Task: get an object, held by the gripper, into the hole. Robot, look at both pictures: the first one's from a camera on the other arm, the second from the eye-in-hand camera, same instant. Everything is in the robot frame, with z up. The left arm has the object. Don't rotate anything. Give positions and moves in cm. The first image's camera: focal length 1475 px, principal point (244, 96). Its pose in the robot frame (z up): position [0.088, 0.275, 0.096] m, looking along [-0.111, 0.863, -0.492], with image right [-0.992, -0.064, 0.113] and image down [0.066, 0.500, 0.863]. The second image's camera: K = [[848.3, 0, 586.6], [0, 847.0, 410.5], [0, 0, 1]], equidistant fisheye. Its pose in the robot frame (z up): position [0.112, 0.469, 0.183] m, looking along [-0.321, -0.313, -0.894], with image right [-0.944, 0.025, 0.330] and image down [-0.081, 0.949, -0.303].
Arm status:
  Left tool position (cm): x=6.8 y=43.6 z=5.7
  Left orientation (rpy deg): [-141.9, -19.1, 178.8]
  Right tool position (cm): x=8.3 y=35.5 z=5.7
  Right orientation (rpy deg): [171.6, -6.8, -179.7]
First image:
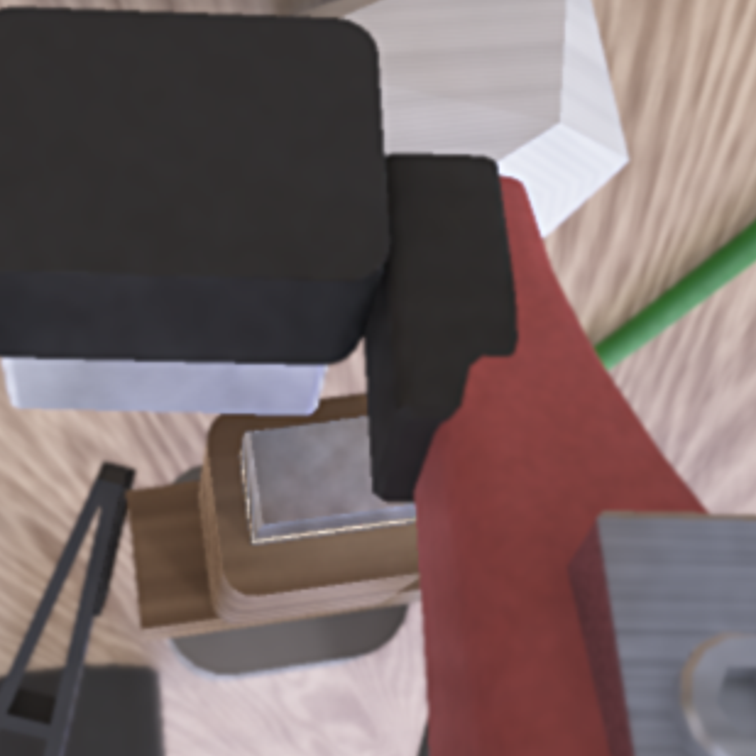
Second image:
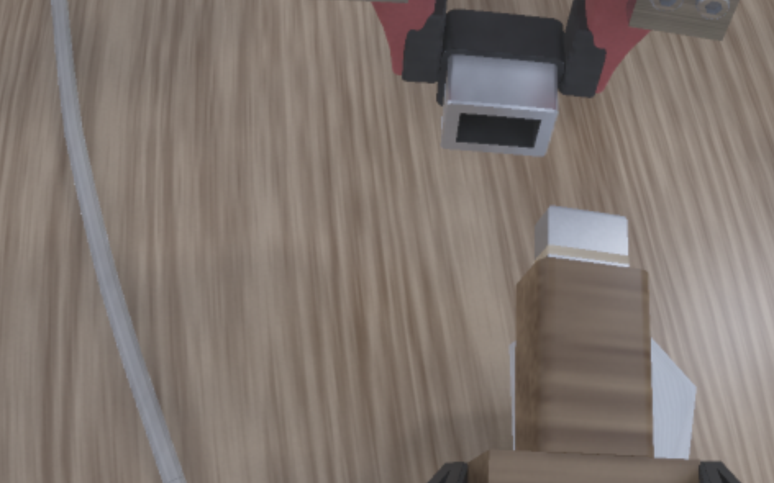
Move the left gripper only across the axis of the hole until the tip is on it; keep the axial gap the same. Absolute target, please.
x=8.2 y=43.6 z=5.2
